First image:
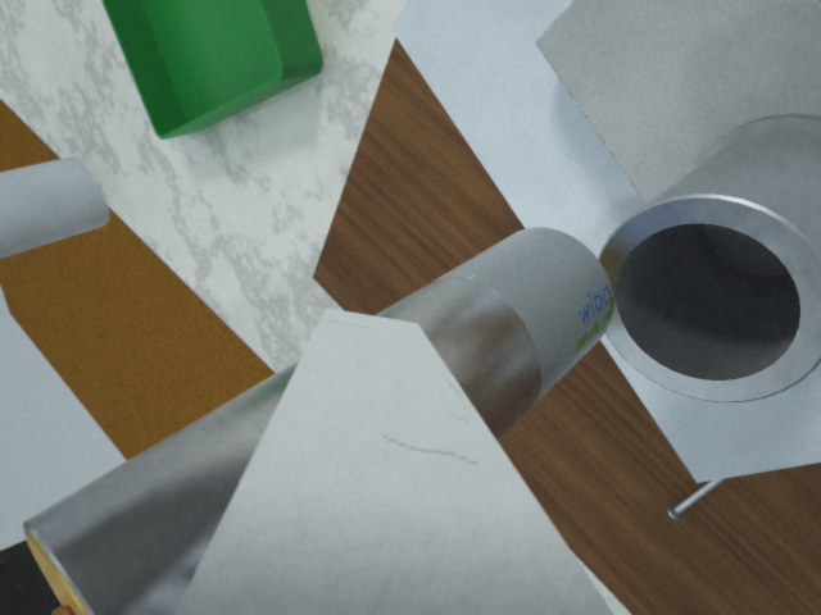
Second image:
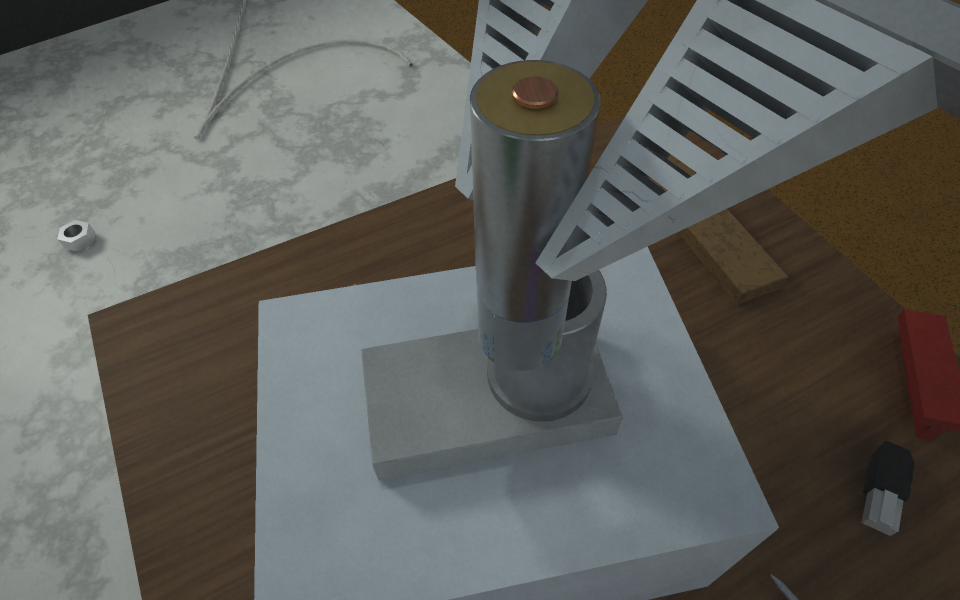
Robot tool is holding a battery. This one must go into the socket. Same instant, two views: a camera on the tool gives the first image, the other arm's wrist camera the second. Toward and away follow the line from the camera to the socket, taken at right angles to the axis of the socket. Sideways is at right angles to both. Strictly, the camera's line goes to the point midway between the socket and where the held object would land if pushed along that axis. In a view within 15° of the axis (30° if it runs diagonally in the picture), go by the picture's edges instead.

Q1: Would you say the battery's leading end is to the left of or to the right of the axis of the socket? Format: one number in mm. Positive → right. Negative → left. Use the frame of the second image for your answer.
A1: -6.6
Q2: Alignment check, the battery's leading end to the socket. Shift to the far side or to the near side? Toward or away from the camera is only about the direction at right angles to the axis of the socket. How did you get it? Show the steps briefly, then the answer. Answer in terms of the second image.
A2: The second image: tip at (520, 335), socket at (549, 287)
The first image: tip at (548, 291), socket at (699, 305)
Let g be the gap along the axis, d the offset away from the second image's camera, and s the offset to the right in the second image
s ≈ -6.6 mm
In the second image it looks -12.7 mm out along the axis: 0.61 g + 0.79 d + 0.02 s = -12.7
In the first image it looks 10.3 mm out along the axis: 0.48 g - 0.63 d + 0.61 s = 10.3
Solving: g = 4.5 mm, d = -19.3 mm
=> Far side
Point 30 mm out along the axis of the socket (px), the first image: (607, 419)
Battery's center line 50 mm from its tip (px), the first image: (298, 484)
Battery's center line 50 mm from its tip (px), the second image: (529, 187)
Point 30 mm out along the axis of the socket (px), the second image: (559, 209)
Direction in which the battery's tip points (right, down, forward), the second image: [0.01, 0.59, 0.81]
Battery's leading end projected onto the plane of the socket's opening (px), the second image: (519, 344)
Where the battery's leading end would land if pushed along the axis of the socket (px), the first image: (562, 281)
